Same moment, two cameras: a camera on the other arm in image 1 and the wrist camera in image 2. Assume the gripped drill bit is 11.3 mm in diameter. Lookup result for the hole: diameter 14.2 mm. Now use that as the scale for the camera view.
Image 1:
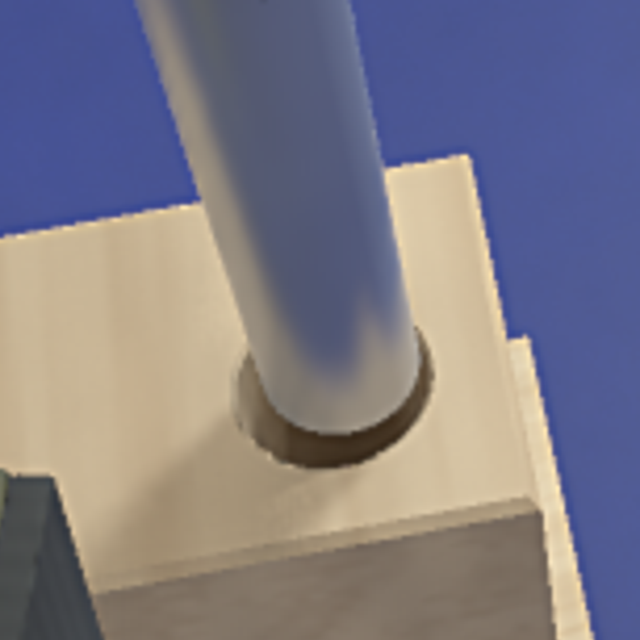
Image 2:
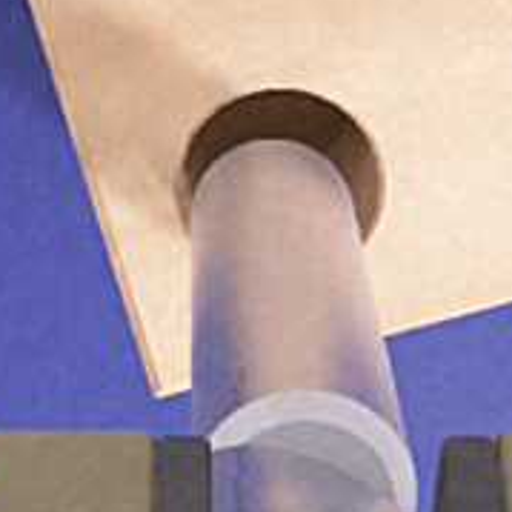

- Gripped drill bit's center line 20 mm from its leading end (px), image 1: [297, 203]
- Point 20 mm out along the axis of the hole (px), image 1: [285, 214]
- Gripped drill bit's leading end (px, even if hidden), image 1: [342, 373]
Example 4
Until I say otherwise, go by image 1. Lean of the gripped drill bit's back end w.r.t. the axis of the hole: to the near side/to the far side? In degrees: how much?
0°
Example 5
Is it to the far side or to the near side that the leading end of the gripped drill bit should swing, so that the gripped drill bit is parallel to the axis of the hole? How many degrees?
0°
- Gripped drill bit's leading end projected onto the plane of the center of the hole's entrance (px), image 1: [347, 389]
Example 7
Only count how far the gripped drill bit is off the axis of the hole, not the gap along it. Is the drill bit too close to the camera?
Yes.
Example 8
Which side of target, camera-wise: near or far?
Near.
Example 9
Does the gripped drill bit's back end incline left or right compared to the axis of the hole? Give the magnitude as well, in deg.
0°
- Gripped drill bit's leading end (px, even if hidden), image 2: [271, 213]
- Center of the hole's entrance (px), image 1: [331, 380]
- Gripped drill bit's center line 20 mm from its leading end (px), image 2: [281, 306]
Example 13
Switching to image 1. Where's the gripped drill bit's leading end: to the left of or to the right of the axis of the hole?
Right
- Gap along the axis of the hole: 2 mm
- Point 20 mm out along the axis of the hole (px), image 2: [291, 275]
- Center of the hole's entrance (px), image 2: [280, 187]
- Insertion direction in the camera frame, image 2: [0.00, -0.30, 0.95]
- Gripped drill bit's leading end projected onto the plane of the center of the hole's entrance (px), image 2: [270, 204]
